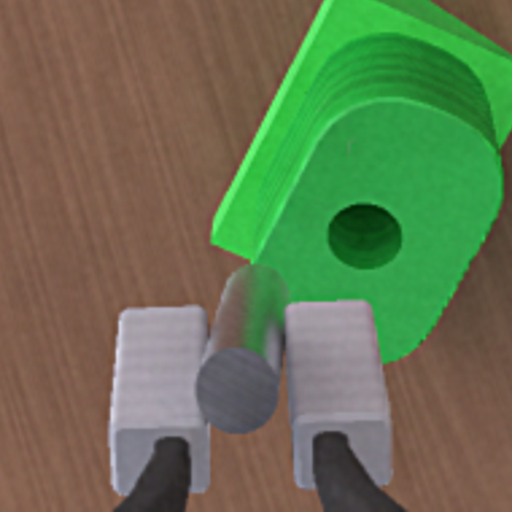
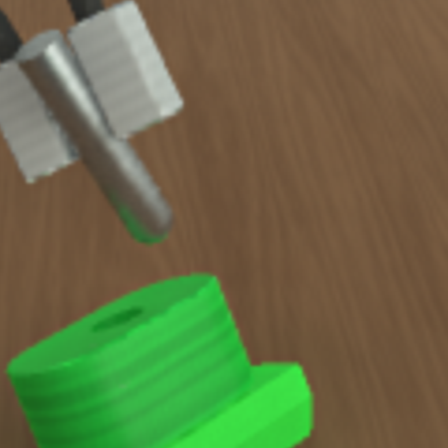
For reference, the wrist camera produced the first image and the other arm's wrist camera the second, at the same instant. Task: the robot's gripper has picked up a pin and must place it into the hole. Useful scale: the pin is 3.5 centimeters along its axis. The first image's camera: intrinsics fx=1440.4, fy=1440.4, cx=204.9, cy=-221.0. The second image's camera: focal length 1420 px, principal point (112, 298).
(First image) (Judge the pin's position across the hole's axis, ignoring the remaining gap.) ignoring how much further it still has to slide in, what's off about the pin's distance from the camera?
it's too far
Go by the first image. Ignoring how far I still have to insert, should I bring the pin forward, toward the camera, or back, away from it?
I should bring it forward.
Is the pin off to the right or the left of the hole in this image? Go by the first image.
The left
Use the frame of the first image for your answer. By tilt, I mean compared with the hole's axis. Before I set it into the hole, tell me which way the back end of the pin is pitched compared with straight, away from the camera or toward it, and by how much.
Toward the camera by 21°
